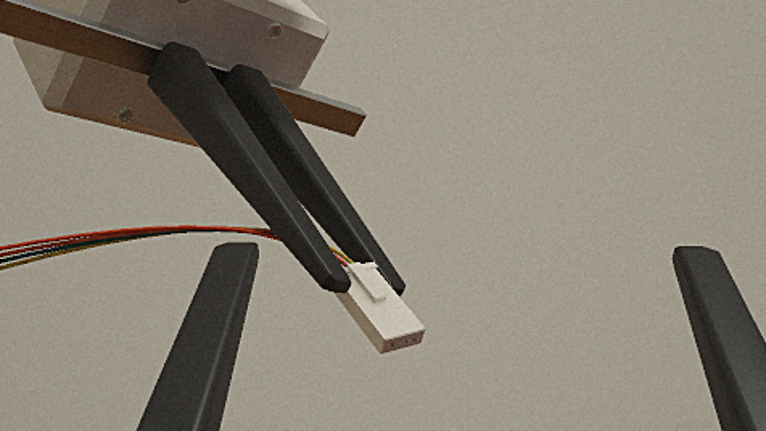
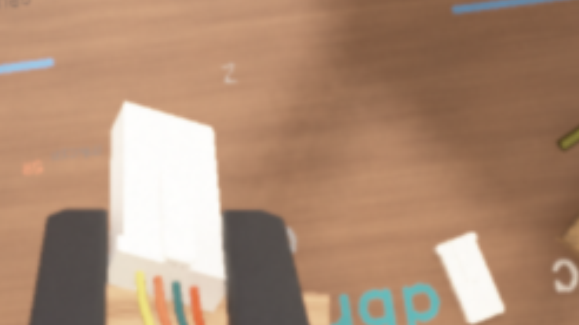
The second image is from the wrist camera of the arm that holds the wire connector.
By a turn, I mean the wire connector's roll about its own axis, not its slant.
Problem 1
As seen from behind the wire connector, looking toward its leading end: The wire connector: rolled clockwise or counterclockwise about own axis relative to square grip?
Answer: clockwise

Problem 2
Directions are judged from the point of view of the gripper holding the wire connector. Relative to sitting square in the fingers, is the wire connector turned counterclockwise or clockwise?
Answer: clockwise
